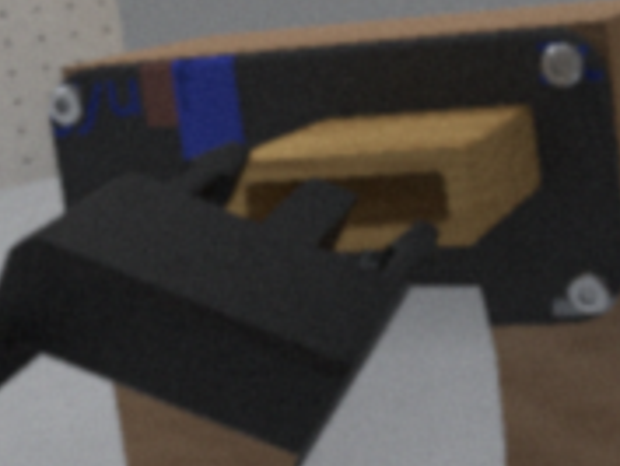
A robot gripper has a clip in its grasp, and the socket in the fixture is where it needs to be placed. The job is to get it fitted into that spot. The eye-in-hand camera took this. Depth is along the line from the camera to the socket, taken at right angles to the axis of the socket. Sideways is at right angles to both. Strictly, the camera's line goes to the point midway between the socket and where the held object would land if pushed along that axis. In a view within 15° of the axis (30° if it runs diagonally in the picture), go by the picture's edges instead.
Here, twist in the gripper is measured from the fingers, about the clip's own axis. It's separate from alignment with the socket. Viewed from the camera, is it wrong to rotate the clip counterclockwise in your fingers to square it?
No

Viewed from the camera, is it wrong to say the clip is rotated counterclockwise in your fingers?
Yes

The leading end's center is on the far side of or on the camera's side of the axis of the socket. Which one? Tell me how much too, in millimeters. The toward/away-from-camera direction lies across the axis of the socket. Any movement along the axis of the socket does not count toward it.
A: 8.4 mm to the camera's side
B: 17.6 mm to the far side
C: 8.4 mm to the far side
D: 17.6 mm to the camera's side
A

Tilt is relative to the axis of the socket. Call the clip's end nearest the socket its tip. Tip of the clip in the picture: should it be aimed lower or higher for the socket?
lower

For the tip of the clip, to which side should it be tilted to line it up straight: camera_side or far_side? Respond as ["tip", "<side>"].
["tip", "camera_side"]

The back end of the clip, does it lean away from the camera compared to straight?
No

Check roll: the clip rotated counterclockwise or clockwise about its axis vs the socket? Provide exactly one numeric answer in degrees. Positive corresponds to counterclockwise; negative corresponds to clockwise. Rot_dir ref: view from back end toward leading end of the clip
-31.1

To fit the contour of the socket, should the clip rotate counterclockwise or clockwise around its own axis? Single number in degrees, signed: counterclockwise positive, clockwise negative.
31.1
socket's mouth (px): (345, 202)
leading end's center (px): (326, 208)
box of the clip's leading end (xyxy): [210, 138, 441, 277]
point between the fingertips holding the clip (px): (238, 306)
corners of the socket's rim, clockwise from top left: (242, 182), (444, 169), (451, 223), (250, 233)
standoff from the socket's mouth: 16.6 mm
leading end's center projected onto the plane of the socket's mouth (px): (395, 169)
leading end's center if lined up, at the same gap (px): (270, 245)
